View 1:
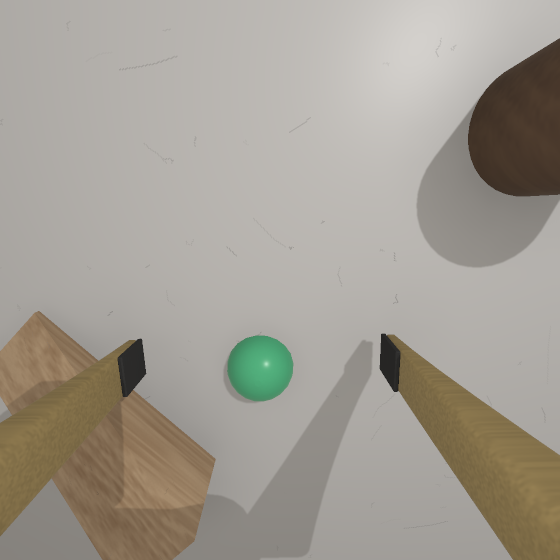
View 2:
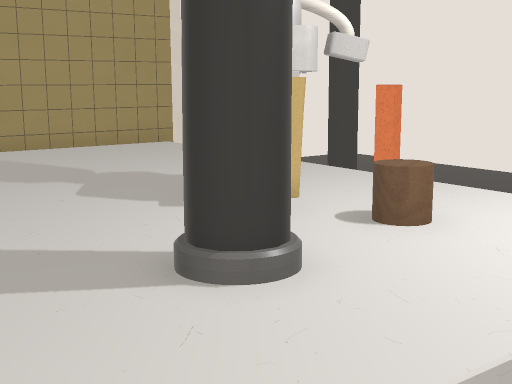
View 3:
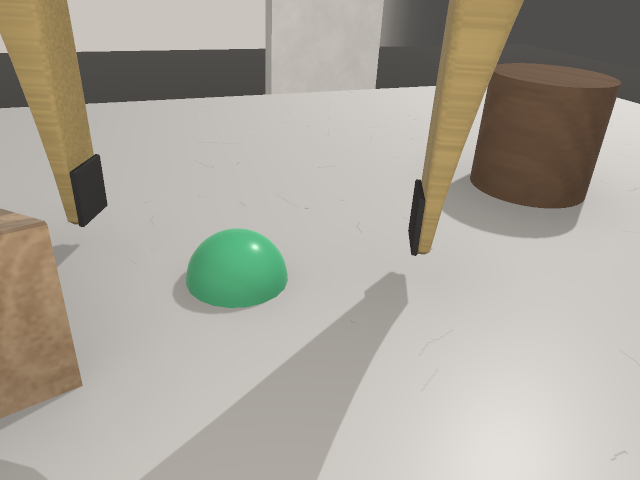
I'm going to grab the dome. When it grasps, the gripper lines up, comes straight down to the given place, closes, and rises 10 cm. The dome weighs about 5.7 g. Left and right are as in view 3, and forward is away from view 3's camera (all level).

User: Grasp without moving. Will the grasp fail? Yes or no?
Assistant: Yes
